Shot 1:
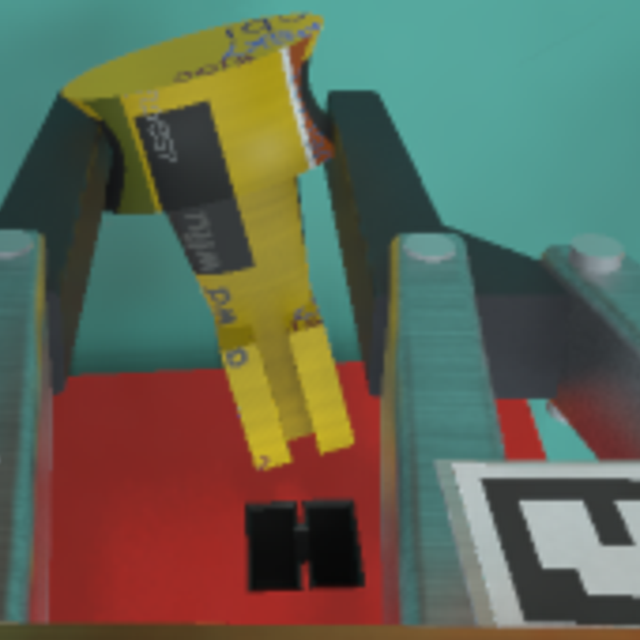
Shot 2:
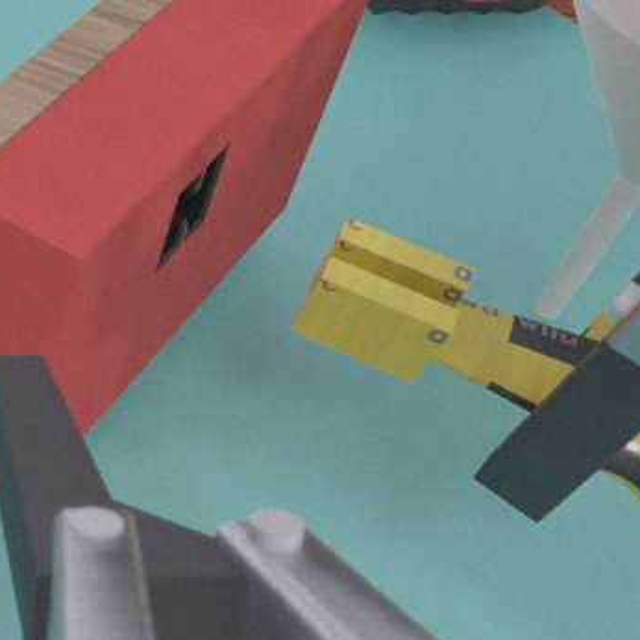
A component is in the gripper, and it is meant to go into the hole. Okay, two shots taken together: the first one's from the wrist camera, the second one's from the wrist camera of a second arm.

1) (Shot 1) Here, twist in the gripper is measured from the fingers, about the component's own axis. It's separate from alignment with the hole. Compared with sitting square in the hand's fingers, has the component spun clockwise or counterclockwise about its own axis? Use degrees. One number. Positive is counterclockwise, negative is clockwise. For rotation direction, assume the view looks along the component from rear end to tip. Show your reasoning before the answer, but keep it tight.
Across its tip, its midline runs from [253, 440] to [342, 415]
Square in the fingers, that would run from [252, 436] to [343, 418]
So it's rolled about 7° counterclockwise
Answer: 7
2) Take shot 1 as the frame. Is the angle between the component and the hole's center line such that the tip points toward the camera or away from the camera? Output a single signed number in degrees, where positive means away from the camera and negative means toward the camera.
-4
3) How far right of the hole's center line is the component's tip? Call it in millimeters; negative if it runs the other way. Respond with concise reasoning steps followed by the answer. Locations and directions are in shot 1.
Tip at [297, 427], hole at [302, 543]
Gap along the axis ≈ 22.8 mm
Pushed straight in, it lands at [302, 540]
Its miss has a component of 0.5 px left
Scale that way ≈ 6.68 px/mm
Offset = 0.5 / 6.68 = 0.1 mm
Answer: -0.1
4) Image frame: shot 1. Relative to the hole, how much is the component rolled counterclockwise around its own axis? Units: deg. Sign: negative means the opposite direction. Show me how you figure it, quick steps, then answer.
Across its tip, its midline runs from [253, 440] to [342, 415]
Matched to the hole, that would run from [252, 436] to [343, 419]
So it's rolled about 7° counterclockwise
Answer: 7
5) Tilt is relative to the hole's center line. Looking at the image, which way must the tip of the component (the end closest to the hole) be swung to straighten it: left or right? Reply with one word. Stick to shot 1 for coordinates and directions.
left
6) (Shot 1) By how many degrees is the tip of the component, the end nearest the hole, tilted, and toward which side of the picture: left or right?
11° to the right
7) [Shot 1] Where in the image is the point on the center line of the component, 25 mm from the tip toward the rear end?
[256, 280]
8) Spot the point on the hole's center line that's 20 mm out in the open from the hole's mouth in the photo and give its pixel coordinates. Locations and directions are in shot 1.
[298, 445]
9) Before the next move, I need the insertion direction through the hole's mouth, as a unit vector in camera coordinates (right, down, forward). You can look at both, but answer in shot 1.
[0.07, 0.86, 0.51]
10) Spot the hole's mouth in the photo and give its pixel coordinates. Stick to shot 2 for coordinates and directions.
[192, 208]
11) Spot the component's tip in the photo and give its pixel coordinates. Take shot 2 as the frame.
[318, 274]
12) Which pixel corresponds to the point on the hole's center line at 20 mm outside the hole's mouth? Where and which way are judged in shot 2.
[303, 264]
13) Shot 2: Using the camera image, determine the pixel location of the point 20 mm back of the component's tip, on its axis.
[442, 326]
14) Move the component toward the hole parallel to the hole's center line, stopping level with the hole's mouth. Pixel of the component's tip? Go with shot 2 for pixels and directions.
[191, 211]
